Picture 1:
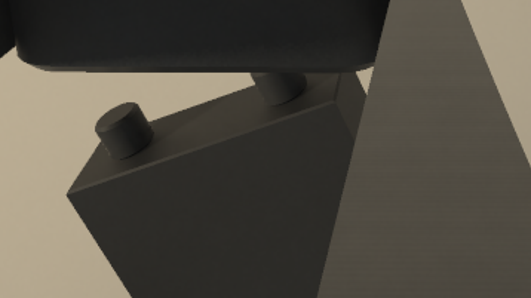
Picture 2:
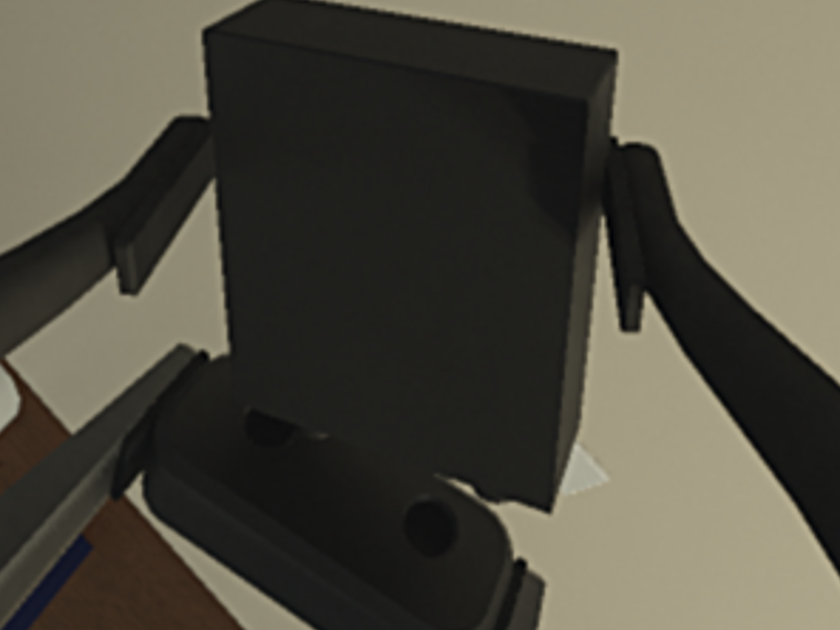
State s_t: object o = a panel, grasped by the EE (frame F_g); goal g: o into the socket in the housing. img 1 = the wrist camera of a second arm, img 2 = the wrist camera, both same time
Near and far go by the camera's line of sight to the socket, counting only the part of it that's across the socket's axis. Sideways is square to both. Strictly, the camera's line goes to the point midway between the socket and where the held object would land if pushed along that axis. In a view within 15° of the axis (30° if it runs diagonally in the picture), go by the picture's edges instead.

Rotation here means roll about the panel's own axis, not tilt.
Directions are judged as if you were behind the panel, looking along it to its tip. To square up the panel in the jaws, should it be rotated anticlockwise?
Yes

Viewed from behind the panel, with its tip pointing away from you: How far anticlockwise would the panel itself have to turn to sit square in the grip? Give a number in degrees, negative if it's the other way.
17

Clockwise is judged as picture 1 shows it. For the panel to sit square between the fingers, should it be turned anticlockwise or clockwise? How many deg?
Clockwise, 17 degrees
